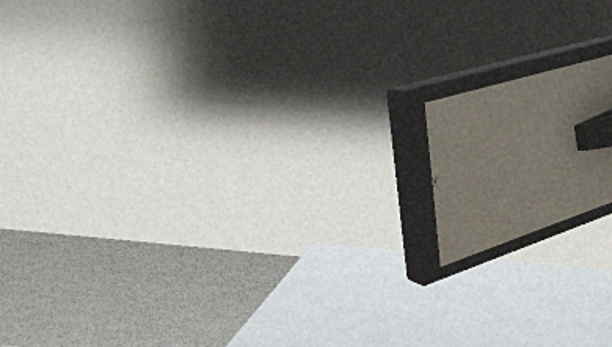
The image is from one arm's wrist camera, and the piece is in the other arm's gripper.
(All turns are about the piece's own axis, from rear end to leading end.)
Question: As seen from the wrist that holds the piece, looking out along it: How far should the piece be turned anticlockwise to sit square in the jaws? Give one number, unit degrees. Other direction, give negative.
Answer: -6.7
